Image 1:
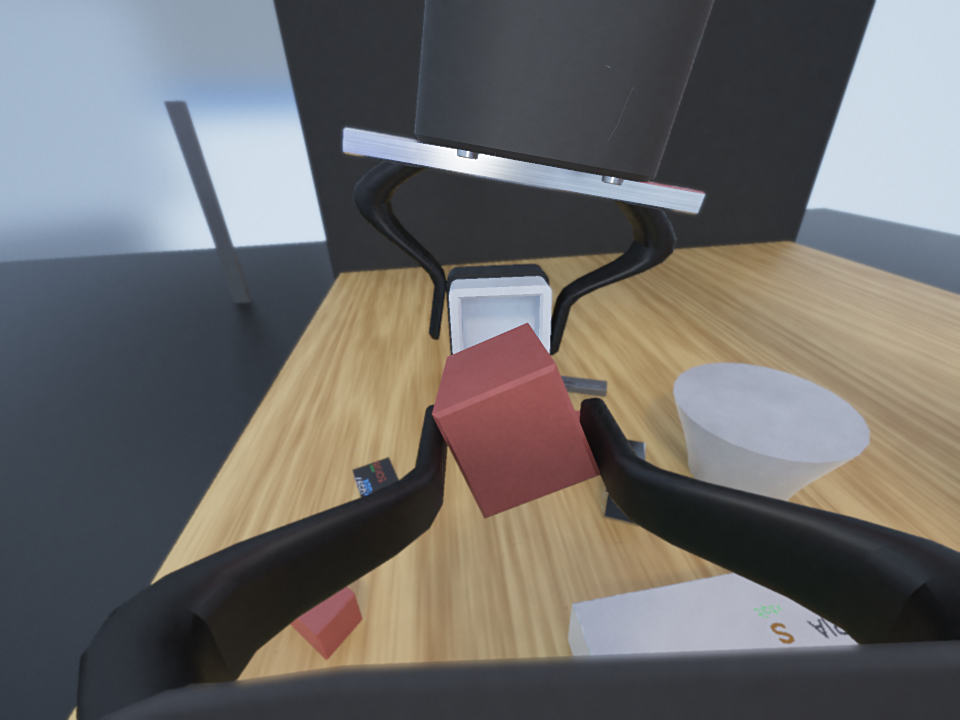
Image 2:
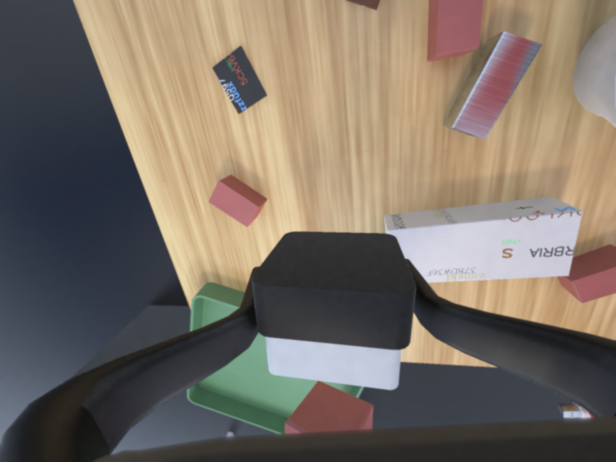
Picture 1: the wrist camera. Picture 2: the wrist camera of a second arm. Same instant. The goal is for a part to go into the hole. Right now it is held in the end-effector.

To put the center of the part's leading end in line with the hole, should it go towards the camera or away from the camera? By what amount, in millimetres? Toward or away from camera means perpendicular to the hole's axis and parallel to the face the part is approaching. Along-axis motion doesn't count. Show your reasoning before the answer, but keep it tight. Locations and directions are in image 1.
Image 1: tip at (503, 377), hole at (501, 335)
Image 2: tip at (330, 411), hole at (334, 335)
Let g be the gap along the axis, d the offset away from image 1's camera, and s the offset to the right in image 1
s ≈ -1.3 mm
In image 1 it looks 9.6 mm out along the axis: 0.36 g + 0.93 d + 0.01 s = 9.6
In image 2 it looks 21.2 mm out along the axis: 0.76 g - 0.63 d + 0.15 s = 21.2
Solving: g = 27.8 mm, d = -0.4 mm
=> Away, 0.4 mm
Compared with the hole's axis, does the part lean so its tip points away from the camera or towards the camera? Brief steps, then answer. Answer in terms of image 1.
Tip at (503, 377)
30 mm back along its center line: (515, 434)
If it were straight, that would be at (518, 458)
The difference has a component of 22.8 px towards the camera
At about 5.07 px/mm, that's 22.8 / 5.07 = 4.5 mm
Its back end leans asin(4.5 / 30) = 9° that way, so its tip points away from the camera
=> Away
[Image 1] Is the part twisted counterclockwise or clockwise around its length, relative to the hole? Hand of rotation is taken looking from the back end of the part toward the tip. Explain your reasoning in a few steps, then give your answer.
Across its tip, its midline runs from (467, 392) to (540, 361)
Matched to the hole, that would run from (464, 378) to (543, 375)
So it's rolled about 21° counterclockwise
=> Counterclockwise
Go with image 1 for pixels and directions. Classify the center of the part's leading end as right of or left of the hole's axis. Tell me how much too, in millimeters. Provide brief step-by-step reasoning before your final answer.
Tip at (503, 377), hole at (501, 335)
Gap along the axis ≈ 27.7 mm
Pushed straight in, it lands at (496, 335)
Its miss has a component of 4.3 px left
Scale that way ≈ 3.41 px/mm
Offset = 4.3 / 3.41 = 1.3 mm
=> Left, 1.3 mm
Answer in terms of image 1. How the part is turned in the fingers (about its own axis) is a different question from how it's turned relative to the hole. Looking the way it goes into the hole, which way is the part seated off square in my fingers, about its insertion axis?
Counterclockwise
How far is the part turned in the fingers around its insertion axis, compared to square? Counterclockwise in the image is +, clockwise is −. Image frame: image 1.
21°
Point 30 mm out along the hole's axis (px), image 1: (510, 382)
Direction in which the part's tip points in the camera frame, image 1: [0.00, -0.26, 0.97]
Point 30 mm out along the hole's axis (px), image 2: (335, 417)
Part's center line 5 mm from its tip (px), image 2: (330, 425)
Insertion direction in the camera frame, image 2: [-0.04, -0.95, -0.31]
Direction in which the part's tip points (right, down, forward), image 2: [0.00, -0.99, -0.17]
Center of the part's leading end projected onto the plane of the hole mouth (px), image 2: (329, 335)
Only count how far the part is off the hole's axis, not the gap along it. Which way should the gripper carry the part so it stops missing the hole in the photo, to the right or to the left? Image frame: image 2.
It should carry it to the right.
